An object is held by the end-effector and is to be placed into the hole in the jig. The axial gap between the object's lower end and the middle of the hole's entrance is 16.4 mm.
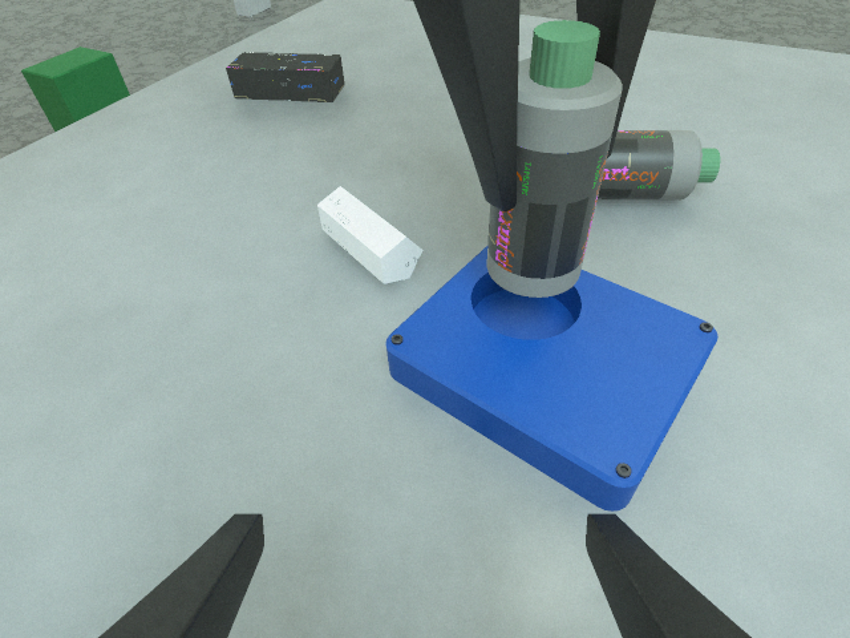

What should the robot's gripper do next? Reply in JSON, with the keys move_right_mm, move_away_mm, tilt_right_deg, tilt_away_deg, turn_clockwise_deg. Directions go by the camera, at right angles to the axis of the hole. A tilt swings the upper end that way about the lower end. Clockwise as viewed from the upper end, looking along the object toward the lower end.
{"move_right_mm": -1.1, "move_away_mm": 0.3, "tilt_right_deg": 0, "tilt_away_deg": 0, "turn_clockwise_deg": 0}
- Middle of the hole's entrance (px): (525, 299)
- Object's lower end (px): (532, 269)
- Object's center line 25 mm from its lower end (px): (540, 215)
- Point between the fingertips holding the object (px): (549, 181)
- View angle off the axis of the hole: 47°
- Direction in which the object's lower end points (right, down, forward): [0.04, 0.69, 0.72]
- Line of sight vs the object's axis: 50°
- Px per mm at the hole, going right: 2.5
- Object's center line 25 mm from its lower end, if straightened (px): (540, 215)
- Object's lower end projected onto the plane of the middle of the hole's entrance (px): (528, 300)
